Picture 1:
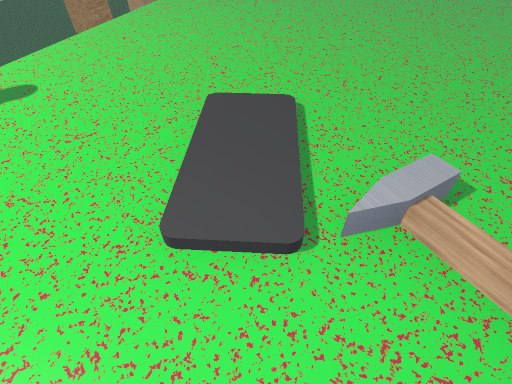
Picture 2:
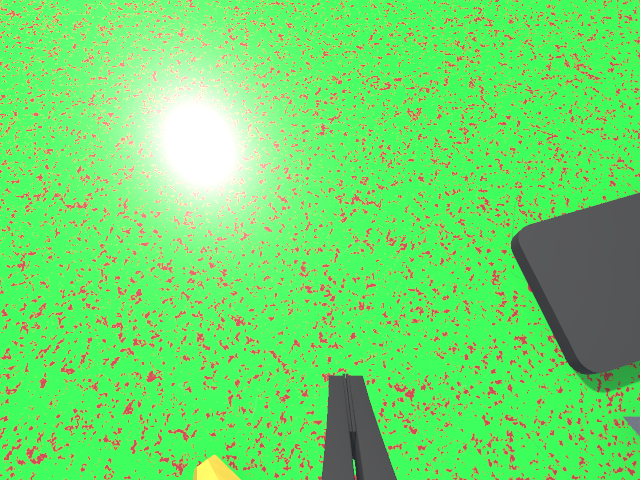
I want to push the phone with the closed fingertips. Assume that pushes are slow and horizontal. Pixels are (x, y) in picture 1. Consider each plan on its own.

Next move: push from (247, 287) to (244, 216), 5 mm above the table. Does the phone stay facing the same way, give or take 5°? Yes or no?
Yes

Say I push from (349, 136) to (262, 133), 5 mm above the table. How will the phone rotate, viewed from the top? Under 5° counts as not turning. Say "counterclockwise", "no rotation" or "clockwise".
counterclockwise

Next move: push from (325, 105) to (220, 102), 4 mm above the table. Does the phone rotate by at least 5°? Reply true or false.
true

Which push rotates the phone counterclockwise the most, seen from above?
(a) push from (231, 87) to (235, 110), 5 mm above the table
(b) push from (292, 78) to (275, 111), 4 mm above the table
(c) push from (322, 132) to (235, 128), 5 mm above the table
(c)

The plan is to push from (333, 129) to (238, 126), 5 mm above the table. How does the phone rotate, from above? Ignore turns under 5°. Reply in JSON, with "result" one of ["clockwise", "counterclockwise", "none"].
{"result": "counterclockwise"}

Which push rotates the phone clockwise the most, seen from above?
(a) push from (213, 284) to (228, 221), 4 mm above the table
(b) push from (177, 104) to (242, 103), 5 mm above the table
(b)

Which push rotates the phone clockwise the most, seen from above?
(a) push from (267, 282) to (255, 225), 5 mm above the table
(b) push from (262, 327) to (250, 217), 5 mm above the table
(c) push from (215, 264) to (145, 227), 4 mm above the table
(c)
